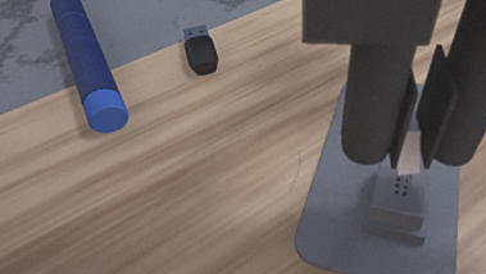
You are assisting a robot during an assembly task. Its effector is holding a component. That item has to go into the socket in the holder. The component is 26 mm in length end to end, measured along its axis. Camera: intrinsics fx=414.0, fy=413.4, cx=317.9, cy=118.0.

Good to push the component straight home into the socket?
No. Swing the component's top 8° to the right, pivoting on its lower end. Turn it 15° clockwise, as seen from its top. Shift the component 1.0 mm to the left and 1.0 mm nearer to the camera. Then push it straight in.
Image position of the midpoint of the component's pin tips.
(406, 177)
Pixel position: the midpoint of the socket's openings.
(401, 186)
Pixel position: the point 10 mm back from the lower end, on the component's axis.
(406, 157)
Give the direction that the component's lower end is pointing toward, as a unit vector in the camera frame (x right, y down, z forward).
[0.16, 0.69, 0.71]
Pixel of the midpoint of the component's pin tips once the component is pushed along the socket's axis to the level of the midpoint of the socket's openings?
(405, 184)
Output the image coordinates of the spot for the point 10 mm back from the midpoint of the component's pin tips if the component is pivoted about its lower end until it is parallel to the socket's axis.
(411, 158)
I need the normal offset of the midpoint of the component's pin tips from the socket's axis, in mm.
1.4
